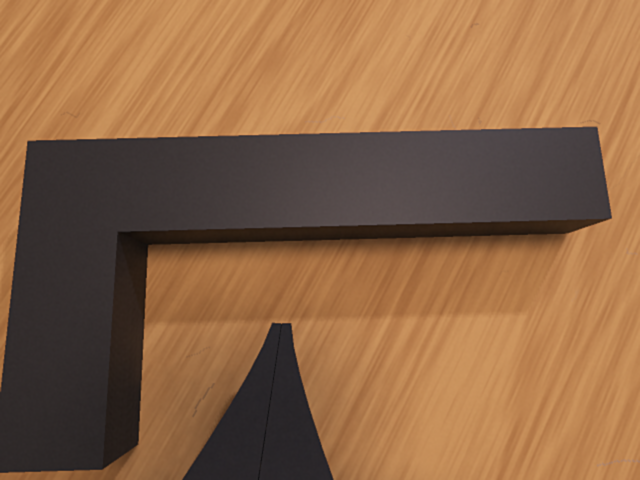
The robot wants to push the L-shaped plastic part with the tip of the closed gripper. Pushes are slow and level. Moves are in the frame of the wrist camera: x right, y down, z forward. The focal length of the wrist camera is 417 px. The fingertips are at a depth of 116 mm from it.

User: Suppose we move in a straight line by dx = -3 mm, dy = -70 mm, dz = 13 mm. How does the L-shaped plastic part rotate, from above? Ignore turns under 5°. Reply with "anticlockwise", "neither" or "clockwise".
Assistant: anticlockwise

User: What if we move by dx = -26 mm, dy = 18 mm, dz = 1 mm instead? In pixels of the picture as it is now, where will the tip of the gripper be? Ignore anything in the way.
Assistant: (188, 401)
